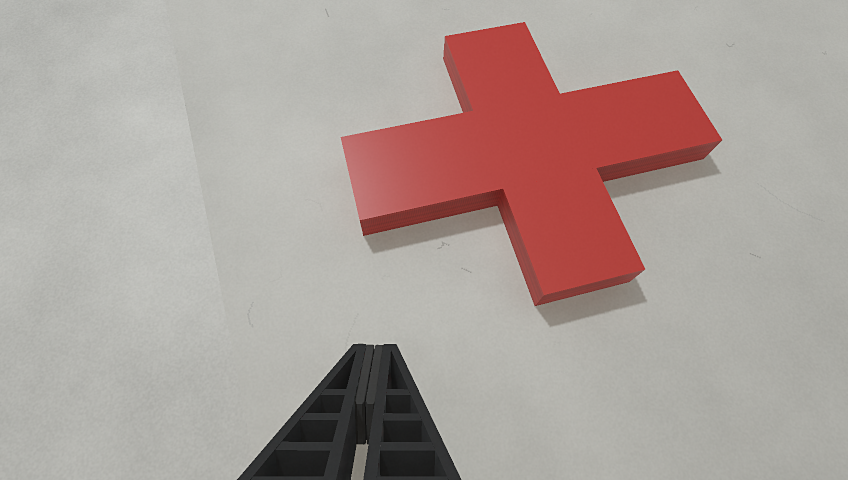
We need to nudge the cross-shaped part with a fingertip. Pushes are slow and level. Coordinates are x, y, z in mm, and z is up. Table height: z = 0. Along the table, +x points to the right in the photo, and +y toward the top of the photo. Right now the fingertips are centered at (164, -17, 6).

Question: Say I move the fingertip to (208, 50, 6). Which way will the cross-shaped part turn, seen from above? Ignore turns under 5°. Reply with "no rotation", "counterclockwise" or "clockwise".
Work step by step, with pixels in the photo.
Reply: The push goes from (375, 362) to (527, 145).
In the photo, it goes mostly up.
The center of mass is at (529, 148).
The push's line passes through the center of mass.
Pushing up, through the center of mass, slides it with almost no turn.
Answer: no rotation

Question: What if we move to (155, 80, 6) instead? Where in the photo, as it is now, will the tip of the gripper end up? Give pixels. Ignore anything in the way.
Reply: (362, 68)
